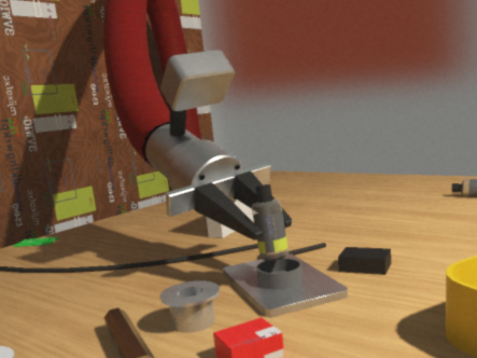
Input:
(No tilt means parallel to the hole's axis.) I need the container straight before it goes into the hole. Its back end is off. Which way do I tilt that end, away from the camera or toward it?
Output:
Toward the camera.

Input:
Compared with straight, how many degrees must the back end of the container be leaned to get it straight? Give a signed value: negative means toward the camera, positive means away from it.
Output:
-6°

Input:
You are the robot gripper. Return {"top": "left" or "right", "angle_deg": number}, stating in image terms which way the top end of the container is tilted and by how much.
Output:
{"top": "left", "angle_deg": 4}

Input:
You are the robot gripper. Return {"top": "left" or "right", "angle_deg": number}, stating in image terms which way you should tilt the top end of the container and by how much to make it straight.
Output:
{"top": "right", "angle_deg": 4}

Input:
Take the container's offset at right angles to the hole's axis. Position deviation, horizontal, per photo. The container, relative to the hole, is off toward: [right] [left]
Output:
Left

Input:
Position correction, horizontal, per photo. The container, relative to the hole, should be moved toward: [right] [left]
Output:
Right
